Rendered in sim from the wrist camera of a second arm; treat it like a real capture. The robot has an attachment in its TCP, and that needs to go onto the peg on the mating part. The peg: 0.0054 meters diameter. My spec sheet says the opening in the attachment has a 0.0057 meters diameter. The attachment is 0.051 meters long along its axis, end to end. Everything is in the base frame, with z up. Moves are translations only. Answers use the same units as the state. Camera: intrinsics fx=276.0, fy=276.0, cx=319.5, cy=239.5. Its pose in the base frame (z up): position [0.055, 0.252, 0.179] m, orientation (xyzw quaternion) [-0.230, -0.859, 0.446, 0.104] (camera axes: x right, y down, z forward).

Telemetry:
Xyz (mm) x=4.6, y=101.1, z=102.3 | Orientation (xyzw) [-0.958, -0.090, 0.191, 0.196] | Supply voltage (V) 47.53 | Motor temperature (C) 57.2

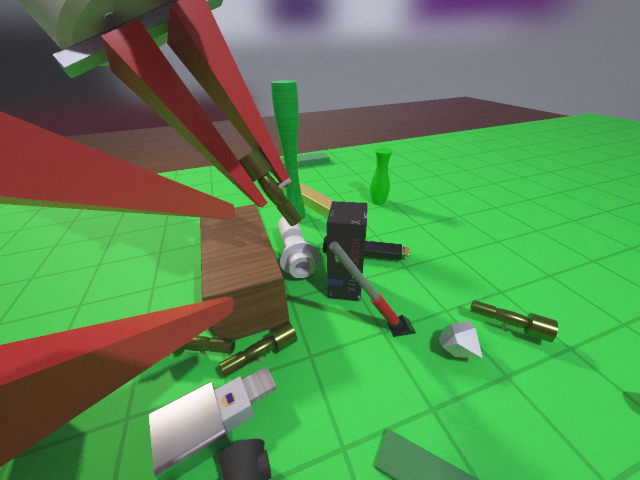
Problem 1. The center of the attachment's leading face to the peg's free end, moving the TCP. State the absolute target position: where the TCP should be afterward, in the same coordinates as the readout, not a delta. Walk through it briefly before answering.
Now at x=4.6, y=101.1, z=102.3
Move by x=-5.6, y=37.0, z=2.5
x: 4.6 - 5.6 = -1.0
y: 101.1 + 37.0 = 138.1
z: 102.3 + 2.5 = 104.8
So: x=-1.0, y=138.1, z=104.8
